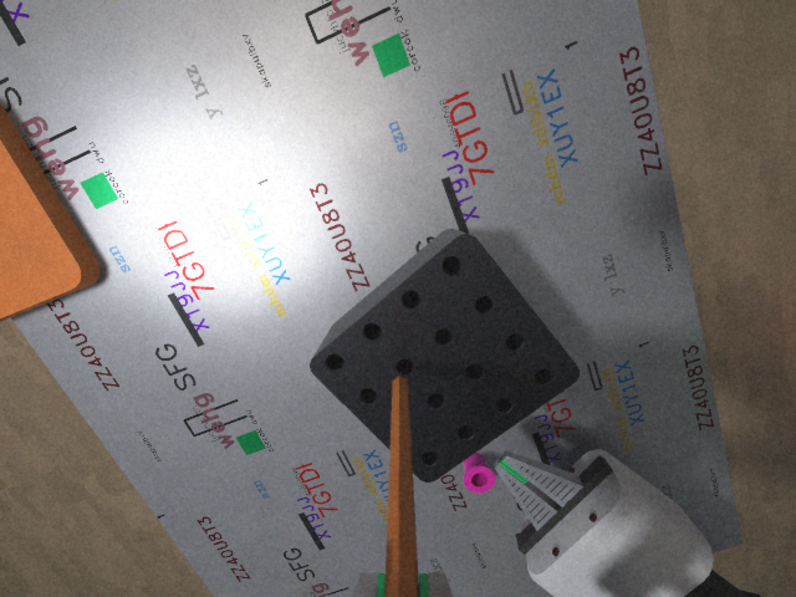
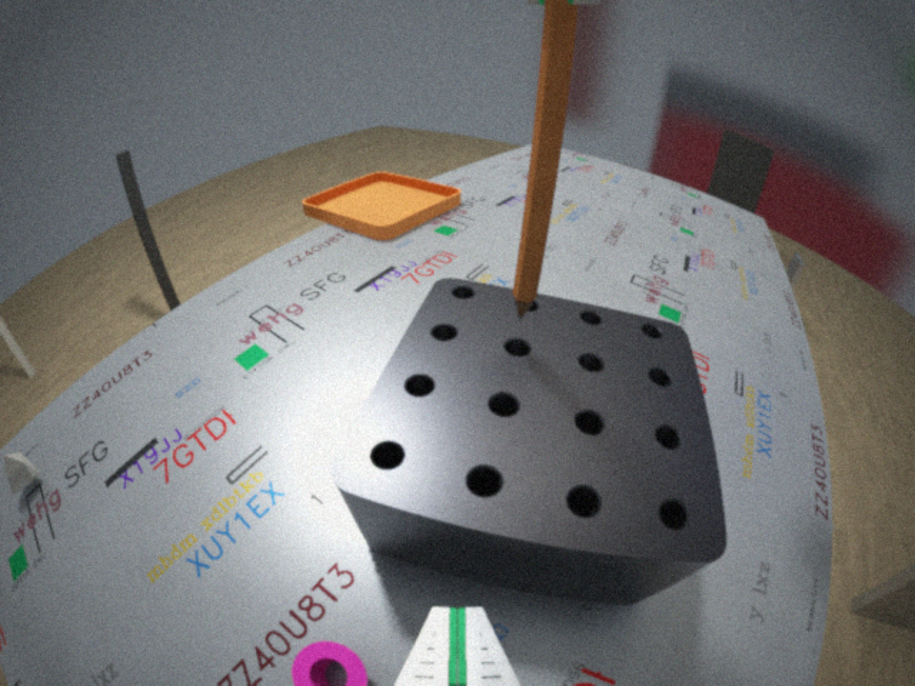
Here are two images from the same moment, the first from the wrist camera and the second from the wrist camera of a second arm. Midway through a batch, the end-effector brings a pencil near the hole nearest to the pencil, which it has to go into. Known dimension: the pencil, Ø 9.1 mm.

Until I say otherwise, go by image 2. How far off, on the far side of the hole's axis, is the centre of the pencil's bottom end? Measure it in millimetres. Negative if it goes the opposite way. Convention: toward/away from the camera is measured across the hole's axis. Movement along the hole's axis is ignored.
+3
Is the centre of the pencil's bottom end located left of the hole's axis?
yes
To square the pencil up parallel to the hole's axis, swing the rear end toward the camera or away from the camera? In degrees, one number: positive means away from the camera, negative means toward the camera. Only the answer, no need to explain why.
0
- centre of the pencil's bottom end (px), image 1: (400, 373)
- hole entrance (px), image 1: (405, 367)
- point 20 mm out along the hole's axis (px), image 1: (405, 383)
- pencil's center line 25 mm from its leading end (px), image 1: (400, 395)
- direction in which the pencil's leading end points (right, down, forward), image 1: [-0.01, -0.25, 0.97]
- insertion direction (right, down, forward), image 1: [0.00, -0.24, 0.97]
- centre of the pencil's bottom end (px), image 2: (519, 321)
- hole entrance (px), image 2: (517, 347)
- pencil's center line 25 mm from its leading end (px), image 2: (529, 266)
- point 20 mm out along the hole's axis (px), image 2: (524, 306)
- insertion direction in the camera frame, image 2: [-0.03, 0.75, 0.67]
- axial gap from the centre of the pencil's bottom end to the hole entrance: 11 mm
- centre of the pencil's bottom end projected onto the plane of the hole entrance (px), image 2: (516, 341)
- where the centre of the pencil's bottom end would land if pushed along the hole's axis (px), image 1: (400, 365)
